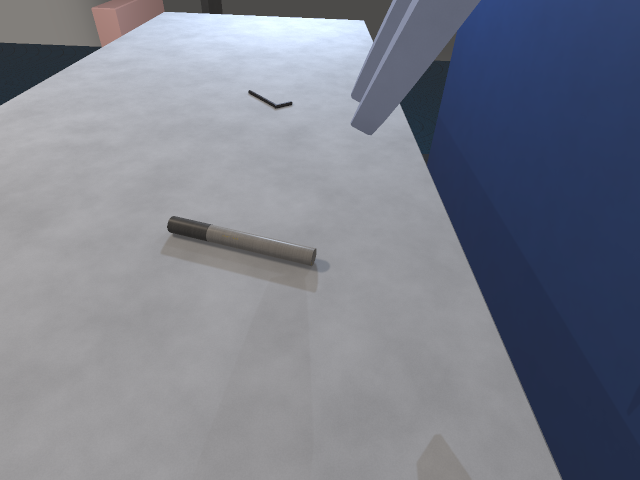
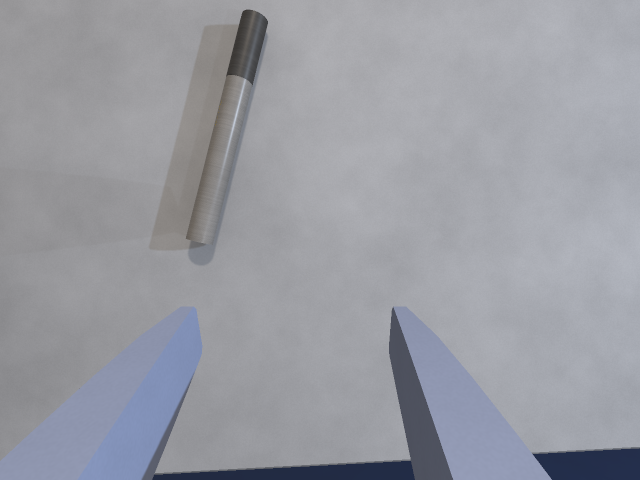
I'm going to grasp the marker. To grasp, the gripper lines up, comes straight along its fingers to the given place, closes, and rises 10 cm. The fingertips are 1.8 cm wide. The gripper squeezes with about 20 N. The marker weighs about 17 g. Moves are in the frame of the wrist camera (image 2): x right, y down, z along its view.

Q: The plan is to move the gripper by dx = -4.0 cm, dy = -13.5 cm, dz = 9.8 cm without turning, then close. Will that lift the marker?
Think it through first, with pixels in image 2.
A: Open fingertips: [184, 56] and [289, 55]
Their height above the table: 1.8 cm
Way in: clear.
The fingers overlap it by 0.2 cm from their tips.
They meet a corner or a slope.
That's too steep for friction to hold.
Answer: No.

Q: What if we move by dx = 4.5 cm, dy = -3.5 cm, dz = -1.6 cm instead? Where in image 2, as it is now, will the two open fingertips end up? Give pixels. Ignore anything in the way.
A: [342, 216] and [565, 215]

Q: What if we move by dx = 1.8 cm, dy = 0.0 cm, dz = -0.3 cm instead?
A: [253, 330] and [449, 330]

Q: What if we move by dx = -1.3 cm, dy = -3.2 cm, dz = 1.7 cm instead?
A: [177, 228] and [344, 228]

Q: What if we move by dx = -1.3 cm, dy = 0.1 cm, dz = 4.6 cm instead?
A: [203, 306] and [341, 306]

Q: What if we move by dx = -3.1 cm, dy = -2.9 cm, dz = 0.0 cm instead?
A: [102, 238] and [293, 238]

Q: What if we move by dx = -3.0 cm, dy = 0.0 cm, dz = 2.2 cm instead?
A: [138, 314] and [299, 314]

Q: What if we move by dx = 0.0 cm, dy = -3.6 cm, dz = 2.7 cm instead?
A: [221, 219] and [377, 218]

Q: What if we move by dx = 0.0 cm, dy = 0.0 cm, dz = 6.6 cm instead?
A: [242, 296] and [365, 296]
